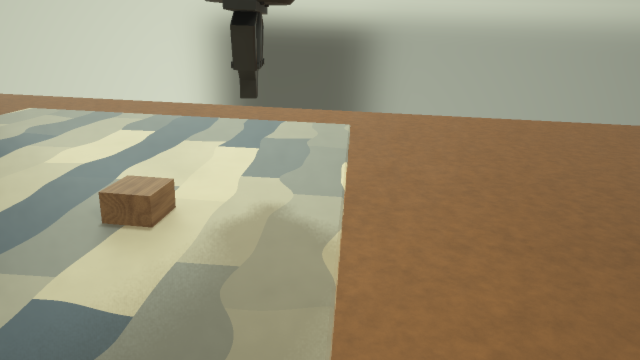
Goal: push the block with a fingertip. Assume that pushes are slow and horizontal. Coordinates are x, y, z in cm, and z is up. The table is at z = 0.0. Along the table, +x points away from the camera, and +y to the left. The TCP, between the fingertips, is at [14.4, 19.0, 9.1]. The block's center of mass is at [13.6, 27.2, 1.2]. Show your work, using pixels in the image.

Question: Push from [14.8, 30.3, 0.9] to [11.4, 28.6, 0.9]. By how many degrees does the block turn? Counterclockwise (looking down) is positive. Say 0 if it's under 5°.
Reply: Center of mass: [139, 200]
Path: [106, 197] to [109, 214]
Looking along the push, its line passes 2.2 cm right of the center of mass.
Pushing on the right turns it counterclockwise.
Answer: 24
